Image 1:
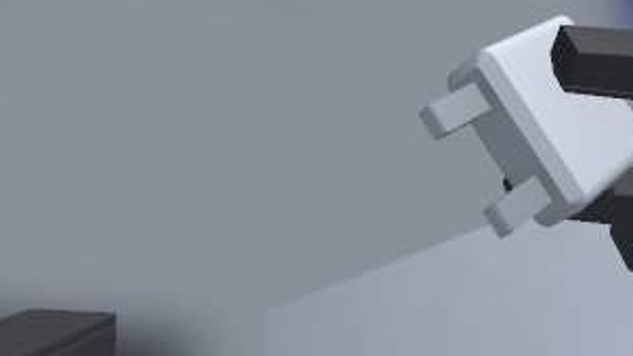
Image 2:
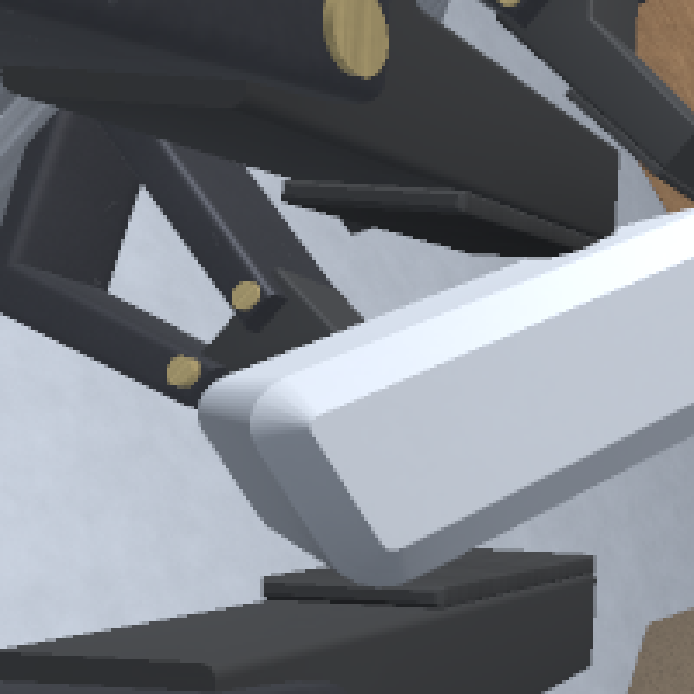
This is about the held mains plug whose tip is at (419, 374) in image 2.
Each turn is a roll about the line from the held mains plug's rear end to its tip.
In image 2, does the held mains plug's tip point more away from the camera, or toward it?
Away
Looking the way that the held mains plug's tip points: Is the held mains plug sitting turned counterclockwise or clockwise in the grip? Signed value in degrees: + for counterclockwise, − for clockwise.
+30
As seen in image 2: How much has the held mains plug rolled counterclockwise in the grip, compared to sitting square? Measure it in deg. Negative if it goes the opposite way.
+30
